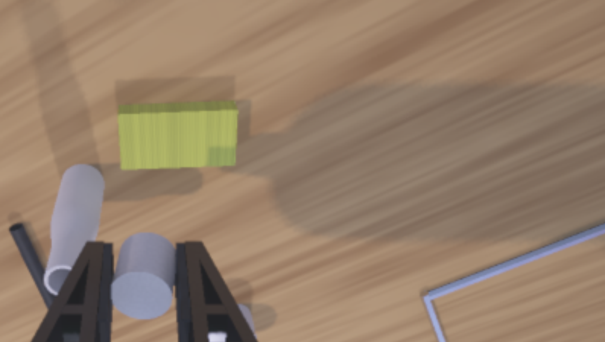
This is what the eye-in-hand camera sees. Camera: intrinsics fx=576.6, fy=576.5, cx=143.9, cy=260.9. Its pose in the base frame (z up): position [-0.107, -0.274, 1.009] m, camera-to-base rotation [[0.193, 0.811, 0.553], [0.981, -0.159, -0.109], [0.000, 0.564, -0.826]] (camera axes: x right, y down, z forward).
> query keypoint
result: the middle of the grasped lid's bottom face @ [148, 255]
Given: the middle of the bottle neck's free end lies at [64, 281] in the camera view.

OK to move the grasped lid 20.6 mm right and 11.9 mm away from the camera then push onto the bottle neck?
Not yet. That move goes the wrong way. Tilt the grasped lid's back end 6.2 degrees right and 4.3 degrees towards the camera, pivoting on its leading end. Shift the grasped lid 20.6 mm left and 11.9 mm away from the camera. Then push it straight on.

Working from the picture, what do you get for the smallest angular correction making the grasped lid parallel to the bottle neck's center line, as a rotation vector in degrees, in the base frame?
[-7, -2, 0]

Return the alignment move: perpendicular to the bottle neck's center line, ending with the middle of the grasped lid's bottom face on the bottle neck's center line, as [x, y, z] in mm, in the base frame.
[5.0, -23.3, 0.0]

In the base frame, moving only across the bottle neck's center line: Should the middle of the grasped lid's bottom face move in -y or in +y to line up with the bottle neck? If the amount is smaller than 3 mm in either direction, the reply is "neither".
-y

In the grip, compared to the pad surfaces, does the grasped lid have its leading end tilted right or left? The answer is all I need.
right
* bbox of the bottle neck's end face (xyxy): [44, 265, 83, 297]
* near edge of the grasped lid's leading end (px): [151, 232]
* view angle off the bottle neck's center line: 37.1 degrees
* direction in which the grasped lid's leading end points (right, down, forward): [0.12, -0.61, 0.78]
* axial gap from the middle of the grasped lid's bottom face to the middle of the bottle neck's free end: 1.8 mm
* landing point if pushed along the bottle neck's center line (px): [148, 251]
